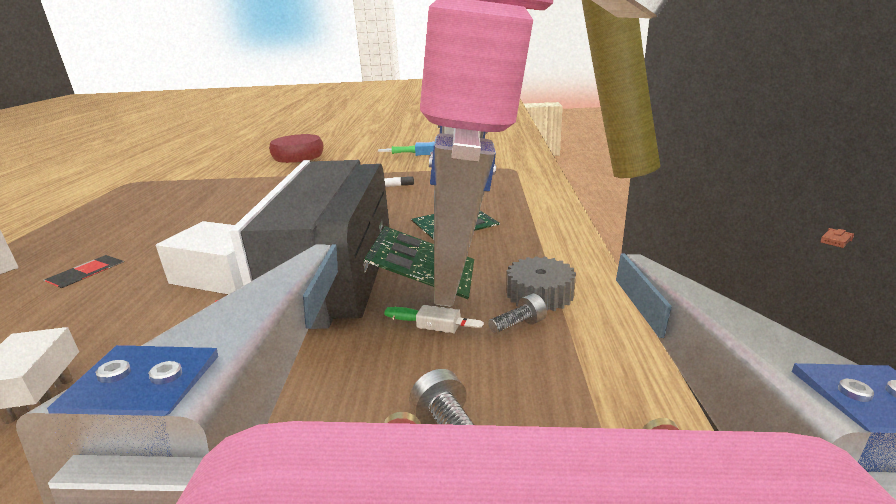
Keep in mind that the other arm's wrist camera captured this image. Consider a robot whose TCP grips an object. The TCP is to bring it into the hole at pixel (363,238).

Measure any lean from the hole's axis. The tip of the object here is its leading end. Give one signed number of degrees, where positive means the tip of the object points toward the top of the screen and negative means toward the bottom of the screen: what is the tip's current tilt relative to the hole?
22.0
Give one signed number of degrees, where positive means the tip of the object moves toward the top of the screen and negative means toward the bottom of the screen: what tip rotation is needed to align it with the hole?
-22.0
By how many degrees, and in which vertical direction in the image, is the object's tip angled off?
22.0° up
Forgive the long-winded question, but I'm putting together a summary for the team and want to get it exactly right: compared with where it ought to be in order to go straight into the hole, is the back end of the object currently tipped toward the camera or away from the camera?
Away
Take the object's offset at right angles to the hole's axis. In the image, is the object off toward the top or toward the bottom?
Bottom
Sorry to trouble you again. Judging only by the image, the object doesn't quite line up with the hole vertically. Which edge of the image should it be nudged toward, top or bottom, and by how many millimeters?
Top, 2.4 mm
